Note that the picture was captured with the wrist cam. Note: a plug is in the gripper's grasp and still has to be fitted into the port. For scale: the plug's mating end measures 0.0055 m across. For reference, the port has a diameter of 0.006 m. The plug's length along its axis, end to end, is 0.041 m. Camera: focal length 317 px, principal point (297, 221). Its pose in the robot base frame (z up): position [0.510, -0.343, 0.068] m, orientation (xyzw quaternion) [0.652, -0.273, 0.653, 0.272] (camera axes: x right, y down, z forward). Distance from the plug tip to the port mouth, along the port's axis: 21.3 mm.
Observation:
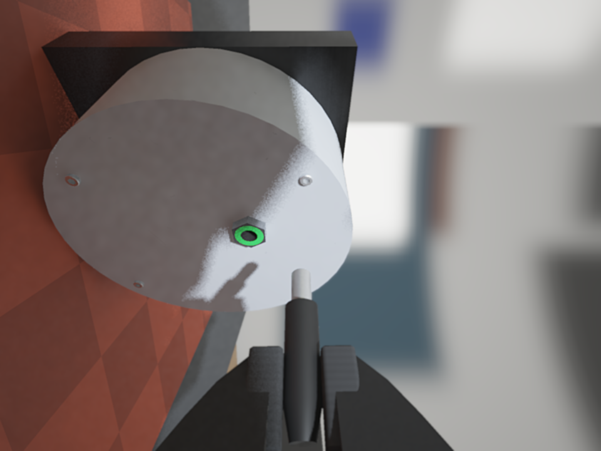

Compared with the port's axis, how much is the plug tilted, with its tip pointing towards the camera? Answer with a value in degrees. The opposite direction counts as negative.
0
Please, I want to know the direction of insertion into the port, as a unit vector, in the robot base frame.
[1.00, 0.00, 0.00]
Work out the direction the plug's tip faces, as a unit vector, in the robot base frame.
[1.00, 0.00, 0.00]
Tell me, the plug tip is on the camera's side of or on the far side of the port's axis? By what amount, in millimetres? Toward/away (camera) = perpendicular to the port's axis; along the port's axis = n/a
9.8 mm to the camera's side
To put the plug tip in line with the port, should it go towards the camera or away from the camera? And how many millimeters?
9.8 mm away
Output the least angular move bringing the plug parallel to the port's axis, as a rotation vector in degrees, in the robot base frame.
[0, 0, 0]
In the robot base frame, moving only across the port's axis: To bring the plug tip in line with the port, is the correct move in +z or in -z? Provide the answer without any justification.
-z
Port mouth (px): (249, 236)
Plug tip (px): (300, 272)
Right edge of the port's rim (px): (257, 236)
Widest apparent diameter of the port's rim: 17 px
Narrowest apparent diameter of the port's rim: 11 px
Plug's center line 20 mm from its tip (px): (301, 340)
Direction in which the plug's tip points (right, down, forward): [0.00, -0.71, 0.70]
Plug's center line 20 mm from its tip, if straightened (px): (301, 340)
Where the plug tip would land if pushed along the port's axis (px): (300, 219)
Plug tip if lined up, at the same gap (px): (241, 288)
